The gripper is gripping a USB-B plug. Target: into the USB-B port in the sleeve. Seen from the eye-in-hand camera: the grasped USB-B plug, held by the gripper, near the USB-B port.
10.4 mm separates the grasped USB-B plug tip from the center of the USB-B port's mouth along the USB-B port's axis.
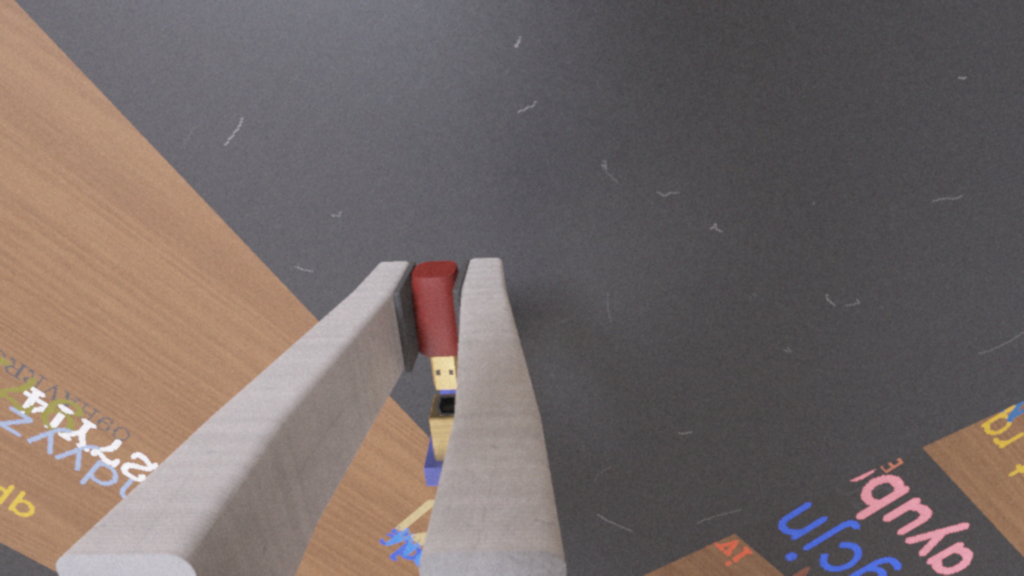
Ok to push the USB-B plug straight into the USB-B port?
No. Move the USB-B plug 0.7 mm to the right and 3.9 mm further from the camera. Then push it straight in.
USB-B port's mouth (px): [454, 405]
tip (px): [448, 382]
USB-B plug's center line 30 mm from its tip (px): [436, 284]
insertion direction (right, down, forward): [0.06, 0.91, 0.42]
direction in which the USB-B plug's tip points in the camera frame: [0.06, 0.91, 0.42]
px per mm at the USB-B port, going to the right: 3.4
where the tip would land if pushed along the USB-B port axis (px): [452, 413]
